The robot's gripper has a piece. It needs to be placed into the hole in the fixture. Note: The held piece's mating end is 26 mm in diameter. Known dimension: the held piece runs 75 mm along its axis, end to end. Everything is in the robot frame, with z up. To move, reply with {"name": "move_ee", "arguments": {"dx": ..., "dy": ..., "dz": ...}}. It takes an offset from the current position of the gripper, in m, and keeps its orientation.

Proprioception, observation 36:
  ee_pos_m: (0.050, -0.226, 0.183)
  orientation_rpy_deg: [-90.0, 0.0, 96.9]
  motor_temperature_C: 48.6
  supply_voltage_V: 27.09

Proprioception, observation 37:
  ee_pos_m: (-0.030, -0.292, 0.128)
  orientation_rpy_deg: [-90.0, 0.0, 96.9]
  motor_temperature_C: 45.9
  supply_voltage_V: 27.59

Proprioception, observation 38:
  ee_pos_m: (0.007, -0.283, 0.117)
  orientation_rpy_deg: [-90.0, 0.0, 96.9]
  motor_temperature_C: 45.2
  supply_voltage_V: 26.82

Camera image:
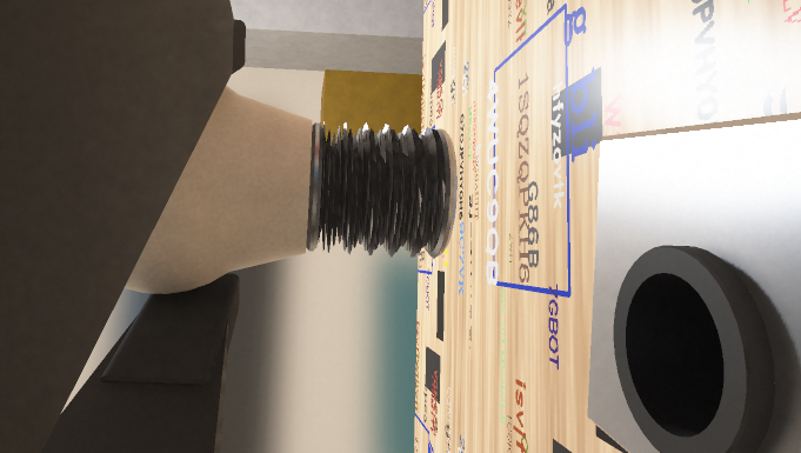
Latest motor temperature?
45.2 C
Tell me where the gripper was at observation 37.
(-0.030, -0.292, 0.128)
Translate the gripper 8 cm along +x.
{"name": "move_ee", "arguments": {"dx": 0.080, "dy": 0.000, "dz": 0.000}}
